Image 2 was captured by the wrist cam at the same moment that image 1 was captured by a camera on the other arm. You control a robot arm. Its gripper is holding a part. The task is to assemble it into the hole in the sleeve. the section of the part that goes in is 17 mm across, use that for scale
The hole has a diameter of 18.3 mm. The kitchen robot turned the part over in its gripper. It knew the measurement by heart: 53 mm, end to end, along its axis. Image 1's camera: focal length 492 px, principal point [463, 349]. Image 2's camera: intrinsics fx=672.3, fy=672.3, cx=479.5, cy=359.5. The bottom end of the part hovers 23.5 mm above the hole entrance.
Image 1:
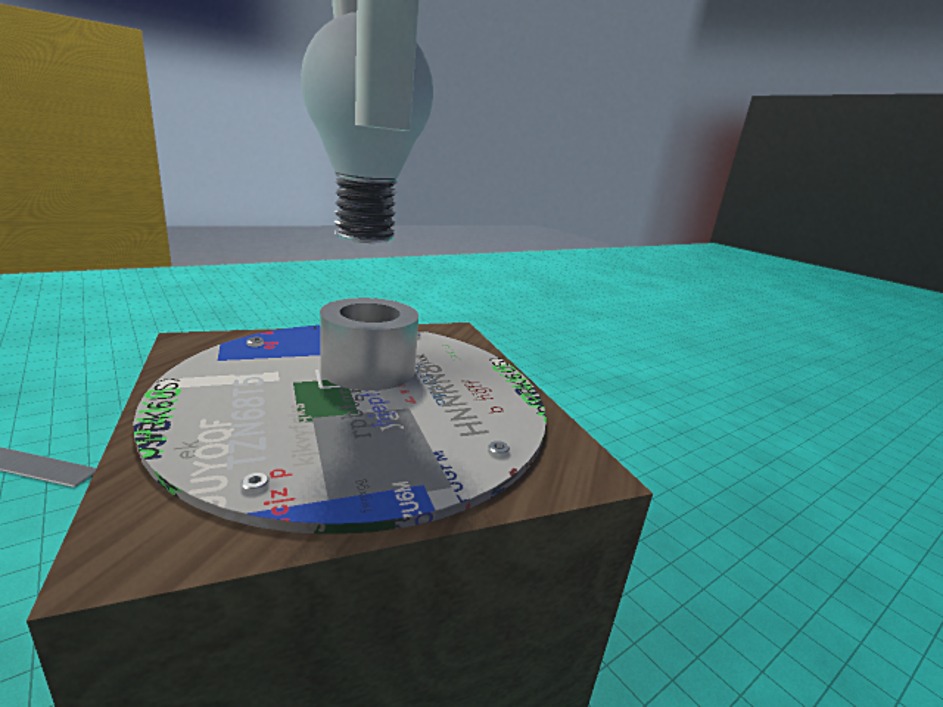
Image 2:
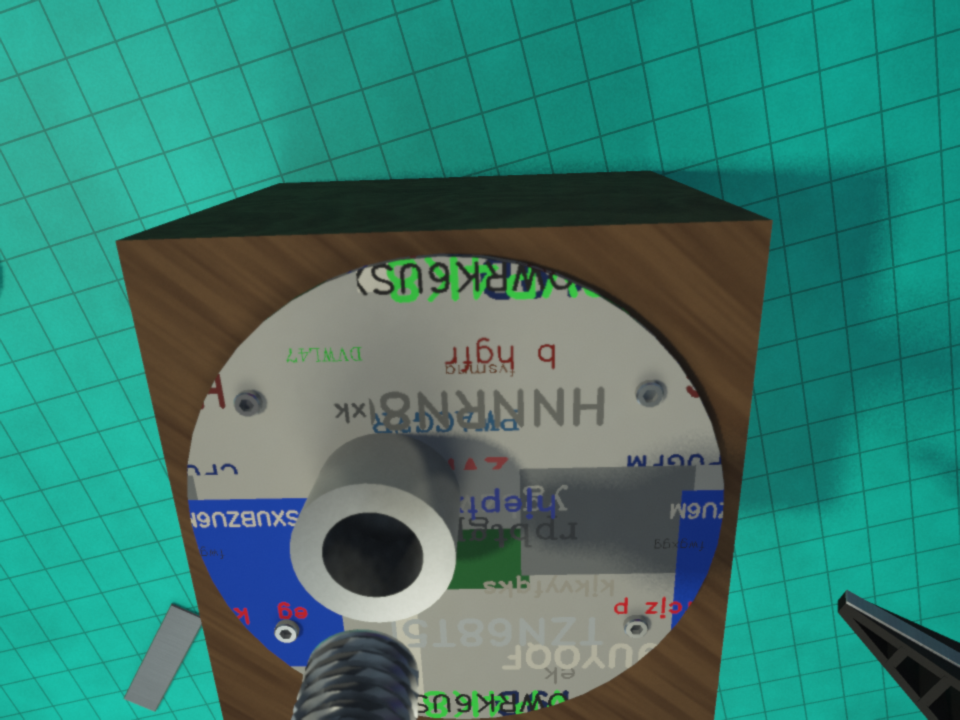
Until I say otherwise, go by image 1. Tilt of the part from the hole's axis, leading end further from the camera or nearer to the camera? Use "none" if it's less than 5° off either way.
none

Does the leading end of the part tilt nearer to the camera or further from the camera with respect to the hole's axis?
Further

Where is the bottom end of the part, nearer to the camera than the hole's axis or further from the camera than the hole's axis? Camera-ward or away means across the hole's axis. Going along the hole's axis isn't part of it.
Nearer

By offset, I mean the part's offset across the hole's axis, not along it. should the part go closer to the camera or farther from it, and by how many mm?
farther from the camera, 3 mm
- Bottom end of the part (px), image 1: [364, 236]
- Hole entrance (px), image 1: [370, 312]
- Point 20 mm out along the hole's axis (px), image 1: [372, 247]
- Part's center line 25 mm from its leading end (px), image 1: [367, 140]
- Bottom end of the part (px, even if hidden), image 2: [363, 670]
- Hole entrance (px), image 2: [372, 556]
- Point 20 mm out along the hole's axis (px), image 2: [350, 638]
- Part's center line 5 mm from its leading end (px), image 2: [358, 698]
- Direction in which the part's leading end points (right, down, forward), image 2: [-0.03, -0.36, 0.93]
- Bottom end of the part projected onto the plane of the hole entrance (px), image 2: [386, 568]
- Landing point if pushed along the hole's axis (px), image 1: [362, 315]

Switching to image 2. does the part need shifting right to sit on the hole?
no
